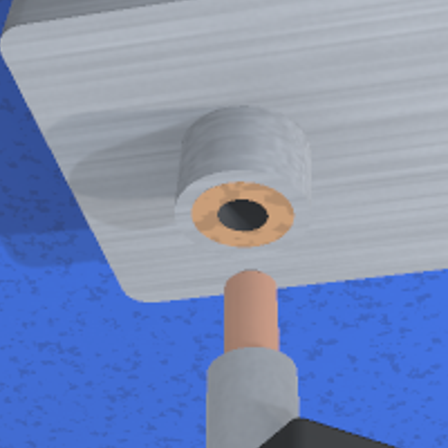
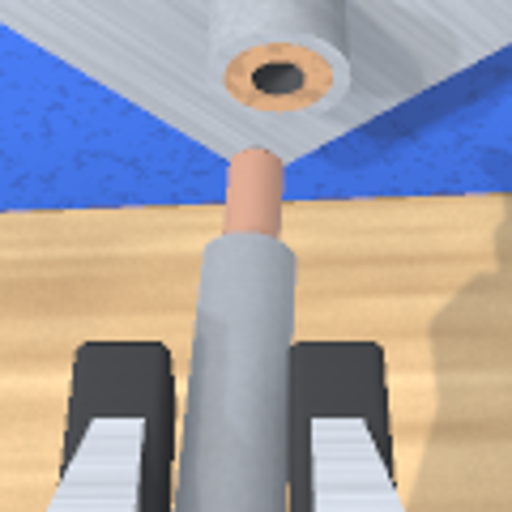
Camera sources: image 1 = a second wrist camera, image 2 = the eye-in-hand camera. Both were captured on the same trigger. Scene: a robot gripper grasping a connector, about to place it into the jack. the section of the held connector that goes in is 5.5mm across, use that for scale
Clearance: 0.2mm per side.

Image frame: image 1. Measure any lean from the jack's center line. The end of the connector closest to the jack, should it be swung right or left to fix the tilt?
It should be swung right.
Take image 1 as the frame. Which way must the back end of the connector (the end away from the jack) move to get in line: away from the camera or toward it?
Away from the camera
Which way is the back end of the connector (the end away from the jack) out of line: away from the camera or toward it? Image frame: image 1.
Toward it
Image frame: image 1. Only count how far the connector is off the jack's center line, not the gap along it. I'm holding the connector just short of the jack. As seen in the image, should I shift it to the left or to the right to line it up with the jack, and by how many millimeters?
To the left, 1 mm
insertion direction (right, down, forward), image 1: [0.00, -0.63, 0.77]
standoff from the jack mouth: 10 mm
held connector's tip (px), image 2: (257, 158)
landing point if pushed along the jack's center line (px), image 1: (253, 204)
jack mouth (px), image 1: (242, 215)
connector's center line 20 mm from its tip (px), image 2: (242, 353)
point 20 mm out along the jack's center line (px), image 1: (234, 376)
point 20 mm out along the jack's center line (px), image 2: (281, 249)
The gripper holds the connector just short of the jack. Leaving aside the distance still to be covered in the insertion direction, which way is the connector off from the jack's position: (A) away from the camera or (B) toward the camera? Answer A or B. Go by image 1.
B
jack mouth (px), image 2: (278, 78)
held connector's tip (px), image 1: (250, 281)
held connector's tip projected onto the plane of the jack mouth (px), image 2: (257, 77)
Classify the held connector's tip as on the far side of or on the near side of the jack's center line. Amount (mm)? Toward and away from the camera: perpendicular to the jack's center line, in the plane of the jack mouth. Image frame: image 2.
0 mm
